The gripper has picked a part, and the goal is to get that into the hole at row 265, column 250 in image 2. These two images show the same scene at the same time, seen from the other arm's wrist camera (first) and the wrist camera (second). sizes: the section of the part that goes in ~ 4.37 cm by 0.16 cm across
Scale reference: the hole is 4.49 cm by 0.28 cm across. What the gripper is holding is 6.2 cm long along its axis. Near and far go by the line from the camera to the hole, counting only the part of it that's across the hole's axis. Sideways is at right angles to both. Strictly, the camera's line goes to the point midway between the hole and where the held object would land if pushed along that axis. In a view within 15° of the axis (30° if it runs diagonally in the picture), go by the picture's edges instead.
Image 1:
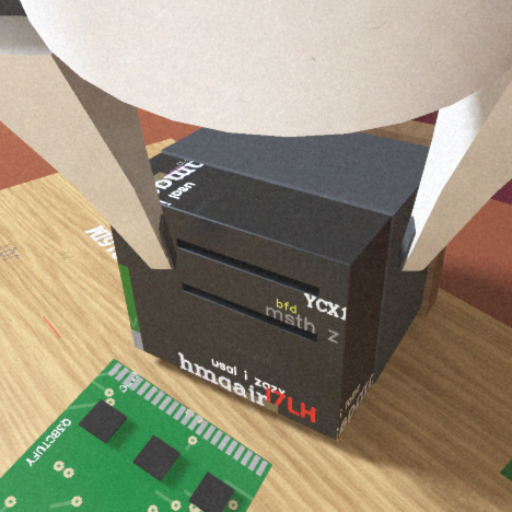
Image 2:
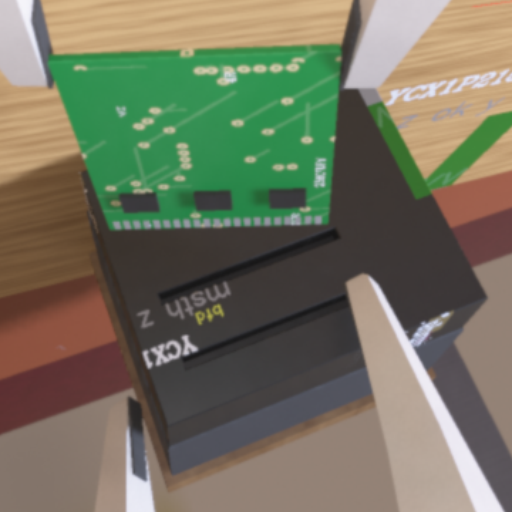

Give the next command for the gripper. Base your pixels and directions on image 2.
Tilt the part's tail end 5 degrees right and 3 degrees to the near side, pivoting on its leading end. Turn it 21 degrees counterclockwise, as seen from its tail end. Move the part 0.79 cm right and 0.42 cm to the far side. Then slide it straight in.
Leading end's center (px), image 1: [191, 411]
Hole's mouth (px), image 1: [245, 311]
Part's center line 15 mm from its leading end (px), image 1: [151, 465]
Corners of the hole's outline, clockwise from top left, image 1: [181, 282], [316, 335], [316, 343], [182, 290]
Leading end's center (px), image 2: [218, 223]
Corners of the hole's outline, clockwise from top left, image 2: [158, 293], [335, 227], [340, 237], [162, 304]
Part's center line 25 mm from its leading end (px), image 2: [209, 166]
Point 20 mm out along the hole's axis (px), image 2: [255, 235]
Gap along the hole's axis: 3.56 cm
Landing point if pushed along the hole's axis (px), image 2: [214, 278]
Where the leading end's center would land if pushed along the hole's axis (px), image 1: [272, 322]
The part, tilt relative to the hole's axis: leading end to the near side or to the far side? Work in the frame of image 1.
Near side
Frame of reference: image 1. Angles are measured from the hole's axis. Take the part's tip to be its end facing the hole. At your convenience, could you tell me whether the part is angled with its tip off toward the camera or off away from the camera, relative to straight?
Toward
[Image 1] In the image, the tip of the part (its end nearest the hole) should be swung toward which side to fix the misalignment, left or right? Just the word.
right
